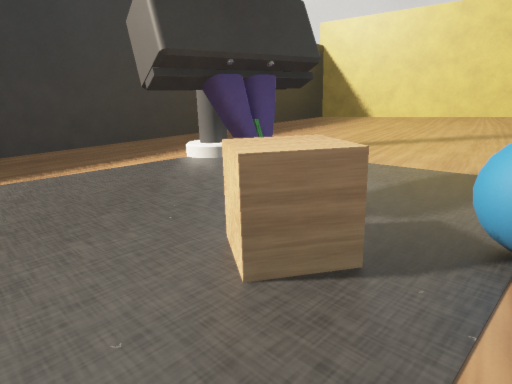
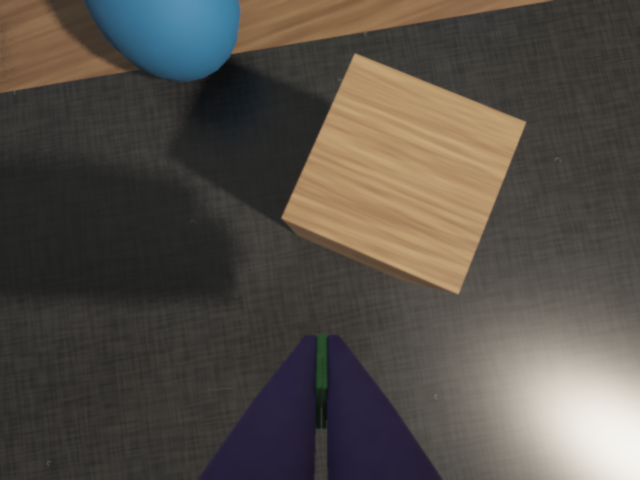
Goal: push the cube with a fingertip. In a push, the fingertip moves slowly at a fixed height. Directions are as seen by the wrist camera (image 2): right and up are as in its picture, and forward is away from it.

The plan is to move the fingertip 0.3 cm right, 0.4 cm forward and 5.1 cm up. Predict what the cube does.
It slides, and turns clockwise by about 20° (seen from above).

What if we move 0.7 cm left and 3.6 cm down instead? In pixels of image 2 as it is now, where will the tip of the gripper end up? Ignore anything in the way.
[302, 449]

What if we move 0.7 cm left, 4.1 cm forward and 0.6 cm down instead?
[307, 333]

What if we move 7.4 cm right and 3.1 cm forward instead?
[478, 327]

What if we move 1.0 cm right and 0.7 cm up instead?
[348, 331]
